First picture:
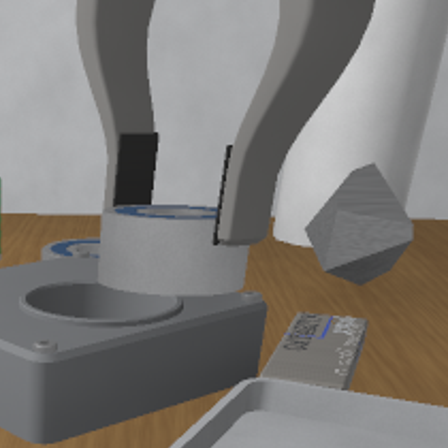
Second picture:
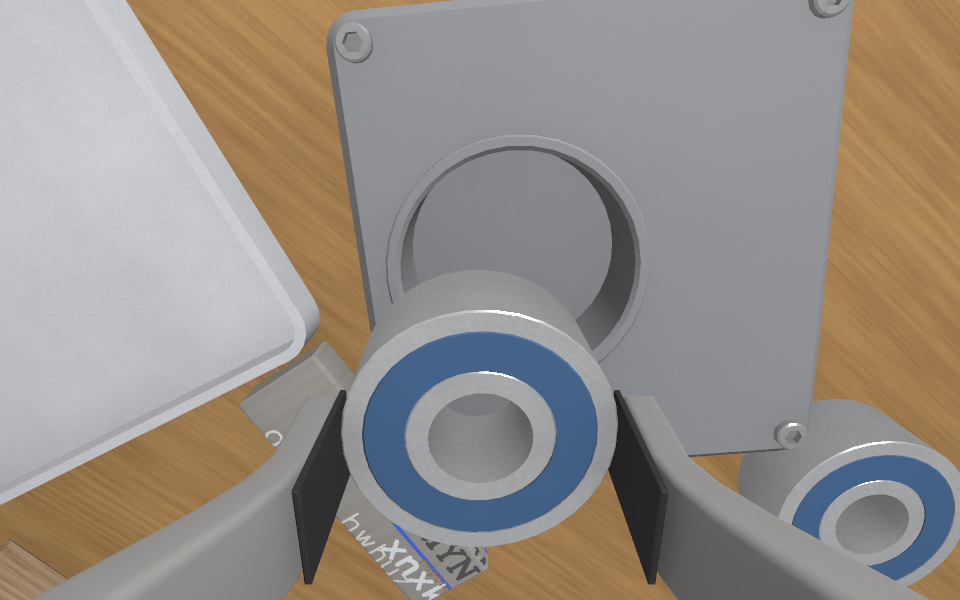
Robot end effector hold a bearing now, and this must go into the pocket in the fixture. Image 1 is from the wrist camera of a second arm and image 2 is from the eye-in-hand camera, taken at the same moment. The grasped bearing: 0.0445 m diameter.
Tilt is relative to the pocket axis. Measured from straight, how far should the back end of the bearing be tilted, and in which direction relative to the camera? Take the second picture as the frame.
3°, toward the camera

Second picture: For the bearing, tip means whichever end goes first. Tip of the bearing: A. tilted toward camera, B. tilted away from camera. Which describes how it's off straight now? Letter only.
A

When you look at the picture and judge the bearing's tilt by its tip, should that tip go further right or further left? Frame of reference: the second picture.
The tip should go further right.

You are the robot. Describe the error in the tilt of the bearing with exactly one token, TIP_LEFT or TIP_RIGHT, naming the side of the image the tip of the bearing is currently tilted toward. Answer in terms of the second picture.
TIP_LEFT

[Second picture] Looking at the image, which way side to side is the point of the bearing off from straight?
Left

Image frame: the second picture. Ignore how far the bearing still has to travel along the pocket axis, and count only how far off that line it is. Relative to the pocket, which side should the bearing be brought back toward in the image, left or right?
Right

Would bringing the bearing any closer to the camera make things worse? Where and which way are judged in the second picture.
No

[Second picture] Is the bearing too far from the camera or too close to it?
Too far from the camera, by 19.8 mm.

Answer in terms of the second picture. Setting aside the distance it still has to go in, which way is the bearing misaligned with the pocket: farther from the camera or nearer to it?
Farther
